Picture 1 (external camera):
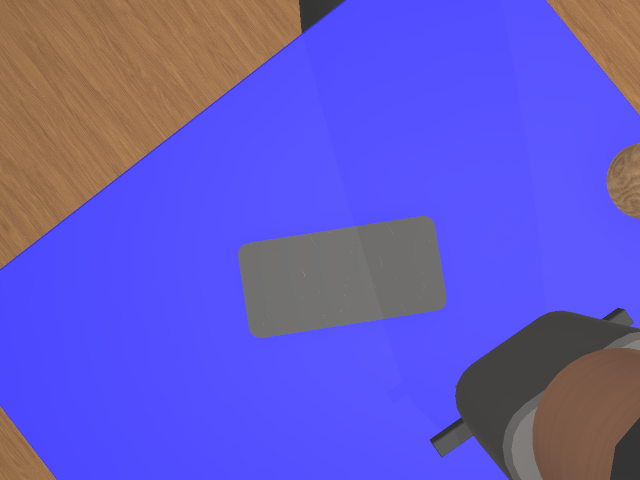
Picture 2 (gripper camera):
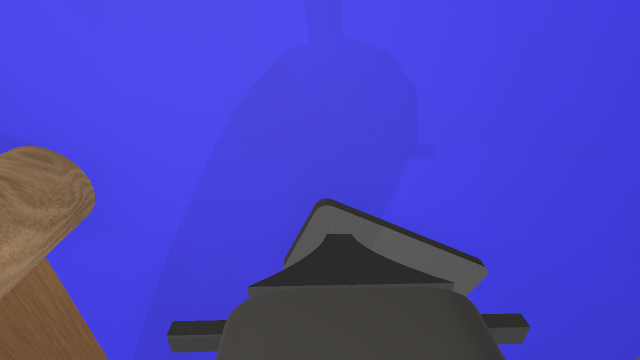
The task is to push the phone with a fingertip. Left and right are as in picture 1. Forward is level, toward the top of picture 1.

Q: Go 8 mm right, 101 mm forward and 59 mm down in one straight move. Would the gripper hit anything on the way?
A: No
